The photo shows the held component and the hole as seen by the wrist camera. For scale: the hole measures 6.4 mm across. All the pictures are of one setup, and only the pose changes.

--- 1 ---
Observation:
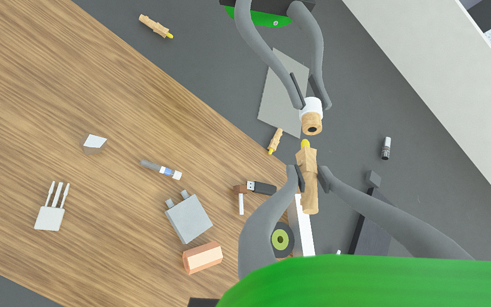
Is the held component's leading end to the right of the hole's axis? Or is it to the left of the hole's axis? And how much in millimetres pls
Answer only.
5.6 mm left

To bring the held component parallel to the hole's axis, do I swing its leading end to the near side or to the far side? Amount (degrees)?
1.4° to the near side

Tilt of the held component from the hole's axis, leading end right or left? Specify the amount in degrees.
0.0°

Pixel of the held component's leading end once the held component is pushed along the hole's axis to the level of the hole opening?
(303, 127)

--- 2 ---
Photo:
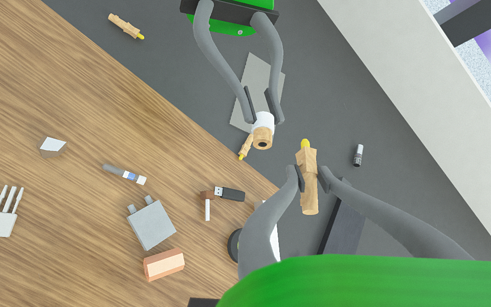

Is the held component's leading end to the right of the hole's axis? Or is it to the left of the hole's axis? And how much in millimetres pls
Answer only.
29.1 mm right

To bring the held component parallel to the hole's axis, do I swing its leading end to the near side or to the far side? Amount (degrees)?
0.0°

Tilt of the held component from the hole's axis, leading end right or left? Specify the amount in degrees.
0.0°

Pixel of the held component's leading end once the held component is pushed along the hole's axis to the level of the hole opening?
(304, 139)

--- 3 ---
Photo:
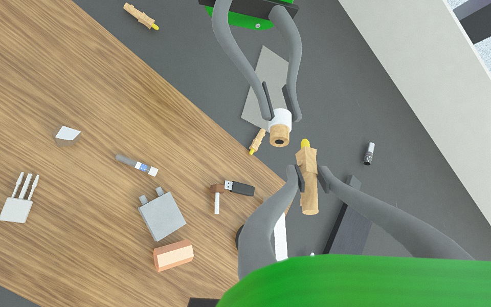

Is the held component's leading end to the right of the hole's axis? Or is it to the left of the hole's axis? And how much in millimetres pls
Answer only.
17.3 mm right

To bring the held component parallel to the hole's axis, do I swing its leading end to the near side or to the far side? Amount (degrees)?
1.3° to the near side

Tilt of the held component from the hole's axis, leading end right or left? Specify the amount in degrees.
2.6° left

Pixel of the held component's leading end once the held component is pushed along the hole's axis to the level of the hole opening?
(304, 139)

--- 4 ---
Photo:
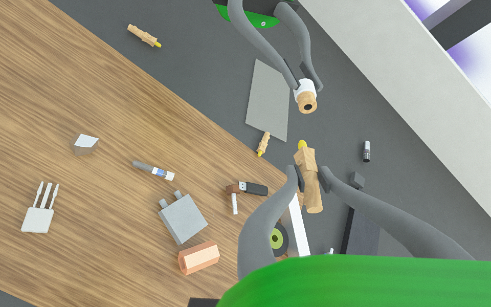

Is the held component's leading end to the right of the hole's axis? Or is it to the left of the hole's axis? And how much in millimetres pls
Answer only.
9.4 mm left

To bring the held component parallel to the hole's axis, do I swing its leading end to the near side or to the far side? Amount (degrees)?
0.0°

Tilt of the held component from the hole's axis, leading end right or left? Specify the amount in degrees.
0.0°

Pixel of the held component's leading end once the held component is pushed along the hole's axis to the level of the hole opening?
(295, 107)

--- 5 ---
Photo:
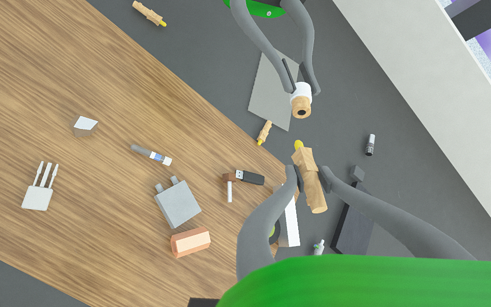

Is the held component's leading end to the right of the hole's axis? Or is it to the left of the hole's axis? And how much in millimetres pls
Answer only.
4.2 mm left

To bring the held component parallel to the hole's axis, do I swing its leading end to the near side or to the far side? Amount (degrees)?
1.8° to the near side

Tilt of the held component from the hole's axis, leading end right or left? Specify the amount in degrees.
11.7° left

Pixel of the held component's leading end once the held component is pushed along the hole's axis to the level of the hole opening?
(295, 110)

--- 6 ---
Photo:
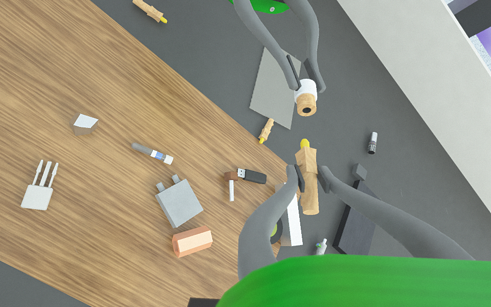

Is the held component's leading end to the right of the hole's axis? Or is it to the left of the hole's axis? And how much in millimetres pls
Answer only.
3.2 mm left

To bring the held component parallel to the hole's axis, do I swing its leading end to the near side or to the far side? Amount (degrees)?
0.0°

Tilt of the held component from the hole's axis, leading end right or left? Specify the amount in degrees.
0.7° left

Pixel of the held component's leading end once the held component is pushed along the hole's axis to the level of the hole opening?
(302, 110)

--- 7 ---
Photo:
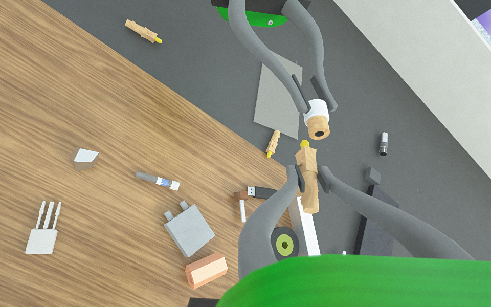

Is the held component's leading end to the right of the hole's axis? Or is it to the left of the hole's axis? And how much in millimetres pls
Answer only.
10.3 mm left

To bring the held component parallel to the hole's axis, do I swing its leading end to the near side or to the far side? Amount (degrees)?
4.8° to the near side

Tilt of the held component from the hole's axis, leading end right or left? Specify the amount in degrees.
2.4° right

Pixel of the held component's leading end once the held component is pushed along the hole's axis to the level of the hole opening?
(304, 139)

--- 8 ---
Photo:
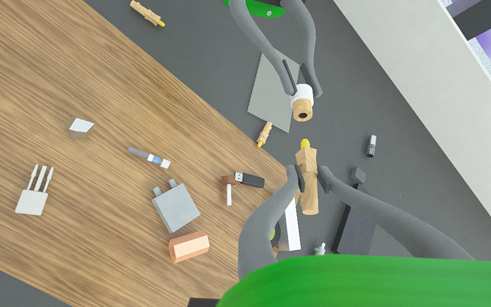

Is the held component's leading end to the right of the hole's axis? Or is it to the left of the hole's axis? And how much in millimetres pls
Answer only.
0.0 mm

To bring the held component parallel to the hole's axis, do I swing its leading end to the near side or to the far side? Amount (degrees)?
0.0°

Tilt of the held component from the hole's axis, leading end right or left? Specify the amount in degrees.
0.0°

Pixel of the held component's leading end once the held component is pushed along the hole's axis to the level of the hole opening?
(302, 115)
